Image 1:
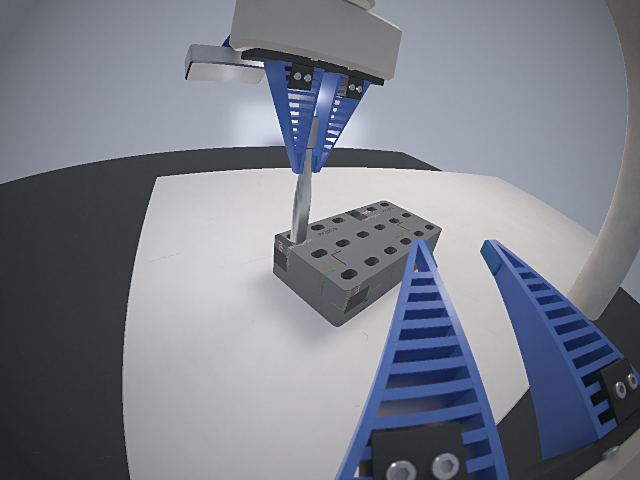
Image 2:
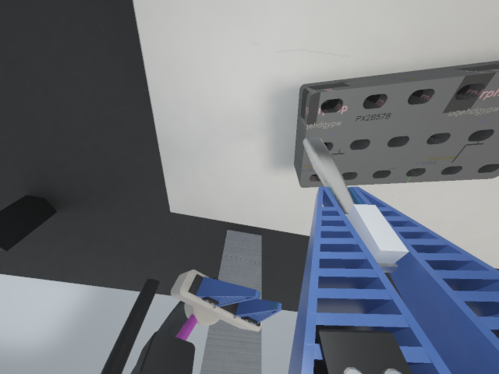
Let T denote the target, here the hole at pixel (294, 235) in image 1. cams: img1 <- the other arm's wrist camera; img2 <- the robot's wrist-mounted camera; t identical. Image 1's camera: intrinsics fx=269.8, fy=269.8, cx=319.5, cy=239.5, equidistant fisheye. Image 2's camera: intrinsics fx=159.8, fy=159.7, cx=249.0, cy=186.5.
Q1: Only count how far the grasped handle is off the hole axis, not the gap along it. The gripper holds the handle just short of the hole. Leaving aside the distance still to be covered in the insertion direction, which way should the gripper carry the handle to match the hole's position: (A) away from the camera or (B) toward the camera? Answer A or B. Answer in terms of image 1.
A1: A

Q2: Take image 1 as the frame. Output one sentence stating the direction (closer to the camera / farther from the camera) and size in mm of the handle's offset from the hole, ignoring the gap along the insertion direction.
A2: The handle is 28.5 mm closer to the camera.

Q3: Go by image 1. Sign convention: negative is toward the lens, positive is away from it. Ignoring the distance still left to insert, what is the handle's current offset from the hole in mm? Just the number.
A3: -28.5

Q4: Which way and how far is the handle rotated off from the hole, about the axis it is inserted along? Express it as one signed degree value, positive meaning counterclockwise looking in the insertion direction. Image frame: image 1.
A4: -5°

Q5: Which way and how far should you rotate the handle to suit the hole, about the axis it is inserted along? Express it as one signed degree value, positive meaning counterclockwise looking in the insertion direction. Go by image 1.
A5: +5°

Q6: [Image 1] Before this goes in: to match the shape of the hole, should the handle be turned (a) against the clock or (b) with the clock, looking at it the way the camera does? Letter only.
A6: a

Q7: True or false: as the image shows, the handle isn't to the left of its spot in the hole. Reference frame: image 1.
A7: True

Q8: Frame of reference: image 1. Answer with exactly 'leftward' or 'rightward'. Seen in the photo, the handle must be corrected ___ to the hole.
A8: leftward

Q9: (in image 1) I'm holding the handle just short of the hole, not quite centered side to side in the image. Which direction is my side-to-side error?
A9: Rightward.
